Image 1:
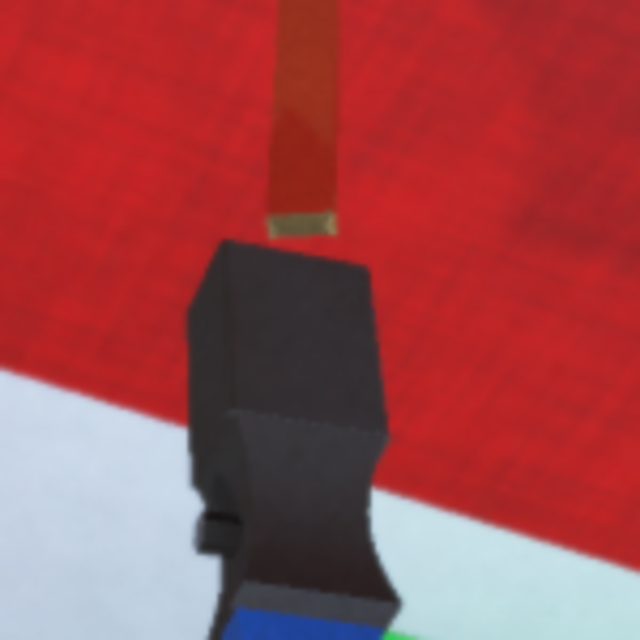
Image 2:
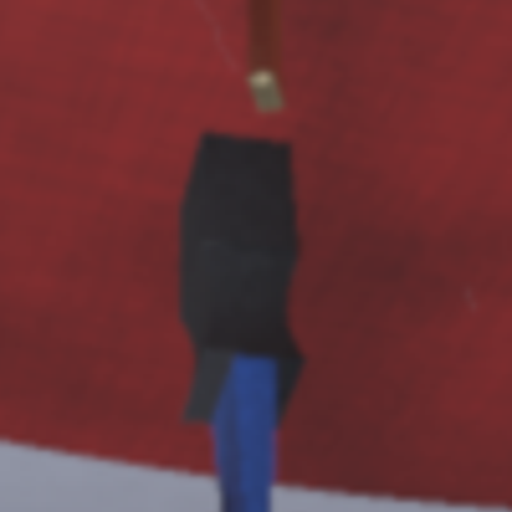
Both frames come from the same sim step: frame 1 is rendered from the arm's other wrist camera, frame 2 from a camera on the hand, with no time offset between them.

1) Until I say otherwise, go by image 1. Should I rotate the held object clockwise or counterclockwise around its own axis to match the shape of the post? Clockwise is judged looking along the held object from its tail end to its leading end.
counterclockwise
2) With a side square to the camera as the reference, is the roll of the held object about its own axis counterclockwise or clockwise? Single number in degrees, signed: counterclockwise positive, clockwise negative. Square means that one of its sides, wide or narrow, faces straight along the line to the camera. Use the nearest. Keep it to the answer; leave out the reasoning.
-22
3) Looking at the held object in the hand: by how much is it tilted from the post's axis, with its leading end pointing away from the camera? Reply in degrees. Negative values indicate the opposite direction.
-2
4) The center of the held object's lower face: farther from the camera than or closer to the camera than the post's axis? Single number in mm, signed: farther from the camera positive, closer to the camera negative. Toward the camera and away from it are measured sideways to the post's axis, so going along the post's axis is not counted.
-3.4
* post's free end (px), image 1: x=301, y=230
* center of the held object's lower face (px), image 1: x=277, y=287
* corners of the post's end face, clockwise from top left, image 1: x=274, y=226, x=326, y=223, x=328, y=234, x=276, y=237
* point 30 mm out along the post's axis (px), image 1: x=289, y=571
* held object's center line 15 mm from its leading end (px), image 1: x=289, y=465
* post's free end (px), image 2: x=265, y=97
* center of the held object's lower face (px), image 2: x=233, y=176
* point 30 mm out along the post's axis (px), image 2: x=269, y=341
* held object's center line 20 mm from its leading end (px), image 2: x=239, y=331
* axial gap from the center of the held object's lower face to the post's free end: 9.0 mm
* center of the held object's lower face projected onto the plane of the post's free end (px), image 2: x=234, y=109
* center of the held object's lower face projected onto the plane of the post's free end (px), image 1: x=281, y=199
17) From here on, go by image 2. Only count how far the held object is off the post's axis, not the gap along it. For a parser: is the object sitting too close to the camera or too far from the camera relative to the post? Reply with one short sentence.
It is too far from the camera.
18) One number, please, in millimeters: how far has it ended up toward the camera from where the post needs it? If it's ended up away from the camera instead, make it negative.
-2.0 mm
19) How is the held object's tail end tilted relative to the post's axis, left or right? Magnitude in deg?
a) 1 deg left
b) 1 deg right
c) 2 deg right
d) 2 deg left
c
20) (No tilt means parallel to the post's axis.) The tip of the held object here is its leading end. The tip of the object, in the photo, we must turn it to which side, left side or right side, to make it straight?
right
